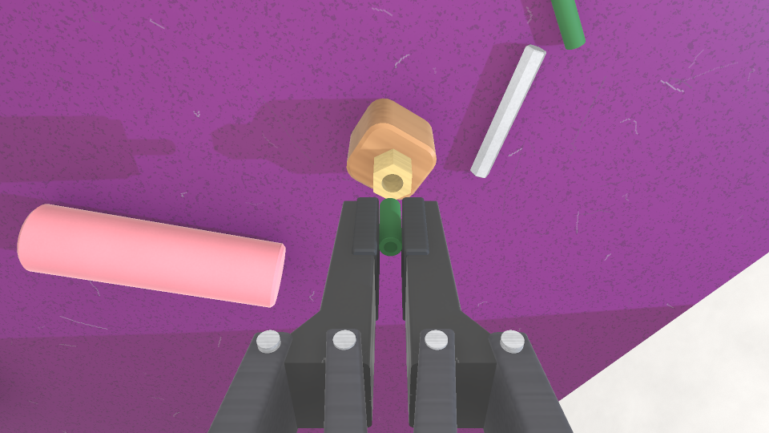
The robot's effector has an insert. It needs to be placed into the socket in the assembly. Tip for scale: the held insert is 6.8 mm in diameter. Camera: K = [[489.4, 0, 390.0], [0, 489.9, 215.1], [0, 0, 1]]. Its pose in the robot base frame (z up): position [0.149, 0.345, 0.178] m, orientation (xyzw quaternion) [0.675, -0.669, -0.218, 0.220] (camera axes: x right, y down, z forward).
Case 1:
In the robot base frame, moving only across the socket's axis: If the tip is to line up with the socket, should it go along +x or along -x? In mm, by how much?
1.4 mm +x
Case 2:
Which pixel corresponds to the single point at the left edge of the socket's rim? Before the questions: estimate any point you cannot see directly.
[381, 183]
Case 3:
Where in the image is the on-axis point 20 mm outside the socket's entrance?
[392, 217]
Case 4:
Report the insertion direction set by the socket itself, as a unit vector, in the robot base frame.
[0.00, 0.00, -1.00]
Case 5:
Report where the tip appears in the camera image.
[390, 206]
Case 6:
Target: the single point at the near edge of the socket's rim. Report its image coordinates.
[392, 174]
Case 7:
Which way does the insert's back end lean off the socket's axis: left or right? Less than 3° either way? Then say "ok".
ok
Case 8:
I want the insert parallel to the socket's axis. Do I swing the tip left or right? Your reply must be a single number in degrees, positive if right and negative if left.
0.5
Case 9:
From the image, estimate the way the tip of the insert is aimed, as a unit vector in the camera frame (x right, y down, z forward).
[-0.01, -0.56, 0.83]
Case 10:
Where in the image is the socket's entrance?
[392, 183]
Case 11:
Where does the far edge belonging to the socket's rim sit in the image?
[392, 192]
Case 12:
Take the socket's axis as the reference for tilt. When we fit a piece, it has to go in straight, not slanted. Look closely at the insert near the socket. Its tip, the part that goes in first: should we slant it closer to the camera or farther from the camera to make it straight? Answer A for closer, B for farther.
A
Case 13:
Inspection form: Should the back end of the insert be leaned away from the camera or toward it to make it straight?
The back end should be leaned 2.3° away from the camera.
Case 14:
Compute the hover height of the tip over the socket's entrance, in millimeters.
12.0
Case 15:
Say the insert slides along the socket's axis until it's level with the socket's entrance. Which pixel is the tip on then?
[390, 186]
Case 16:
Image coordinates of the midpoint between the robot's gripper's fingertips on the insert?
[390, 232]
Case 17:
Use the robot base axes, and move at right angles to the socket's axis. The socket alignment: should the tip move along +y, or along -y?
-y
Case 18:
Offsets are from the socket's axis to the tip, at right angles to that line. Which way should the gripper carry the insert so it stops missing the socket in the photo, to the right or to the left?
It should carry it to the right.
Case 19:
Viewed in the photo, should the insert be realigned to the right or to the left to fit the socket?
Right
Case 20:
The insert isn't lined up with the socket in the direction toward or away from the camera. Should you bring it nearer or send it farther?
Nearer
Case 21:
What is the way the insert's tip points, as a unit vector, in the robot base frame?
[-0.04, 0.01, -1.00]
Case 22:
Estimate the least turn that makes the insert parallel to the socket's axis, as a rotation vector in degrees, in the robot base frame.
[0, -2, 0]
